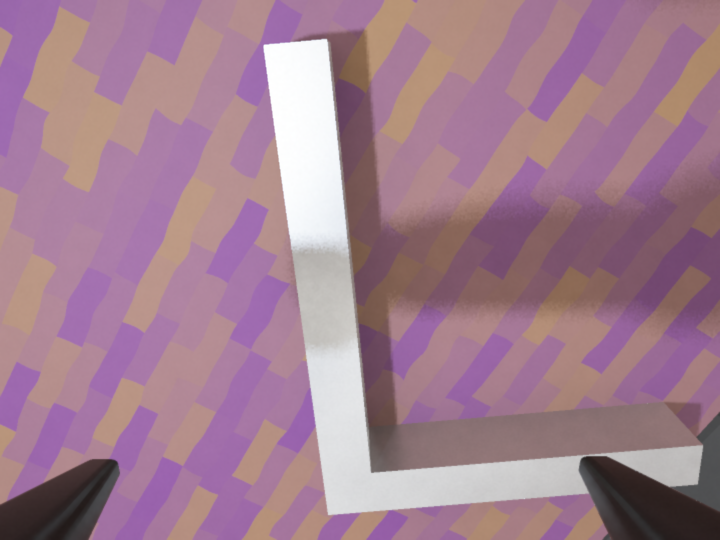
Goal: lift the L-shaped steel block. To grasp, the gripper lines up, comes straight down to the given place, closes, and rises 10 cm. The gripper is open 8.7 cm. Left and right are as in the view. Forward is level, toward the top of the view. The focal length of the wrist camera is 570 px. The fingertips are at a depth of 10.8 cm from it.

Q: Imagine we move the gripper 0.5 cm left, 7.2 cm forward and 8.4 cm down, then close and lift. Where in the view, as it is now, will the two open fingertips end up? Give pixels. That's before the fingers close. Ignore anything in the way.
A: [177, 61] and [483, 62]

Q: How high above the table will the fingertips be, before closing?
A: 1.1 cm

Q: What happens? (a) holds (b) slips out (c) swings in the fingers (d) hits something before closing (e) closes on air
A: c
